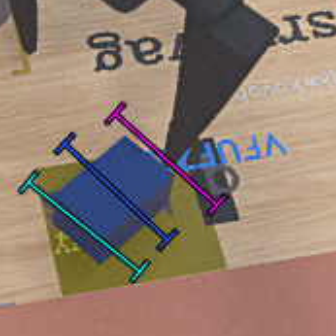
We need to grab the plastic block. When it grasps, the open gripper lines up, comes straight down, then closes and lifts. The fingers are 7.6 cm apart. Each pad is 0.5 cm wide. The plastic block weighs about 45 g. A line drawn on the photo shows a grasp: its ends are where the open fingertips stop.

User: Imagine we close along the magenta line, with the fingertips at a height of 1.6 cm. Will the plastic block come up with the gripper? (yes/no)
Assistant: no
